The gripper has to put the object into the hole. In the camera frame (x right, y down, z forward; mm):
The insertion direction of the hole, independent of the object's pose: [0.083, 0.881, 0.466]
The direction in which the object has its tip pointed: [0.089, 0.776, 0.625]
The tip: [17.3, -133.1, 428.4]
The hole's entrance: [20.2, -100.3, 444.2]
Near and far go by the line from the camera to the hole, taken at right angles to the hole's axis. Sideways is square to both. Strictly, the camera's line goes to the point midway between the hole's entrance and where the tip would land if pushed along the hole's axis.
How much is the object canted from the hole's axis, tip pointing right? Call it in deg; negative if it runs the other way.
0.2
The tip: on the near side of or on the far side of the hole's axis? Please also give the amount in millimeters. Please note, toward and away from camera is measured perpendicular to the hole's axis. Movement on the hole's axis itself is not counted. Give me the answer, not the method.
1 mm to the far side
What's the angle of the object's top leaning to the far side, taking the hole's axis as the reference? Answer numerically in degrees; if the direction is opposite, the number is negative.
-10.9
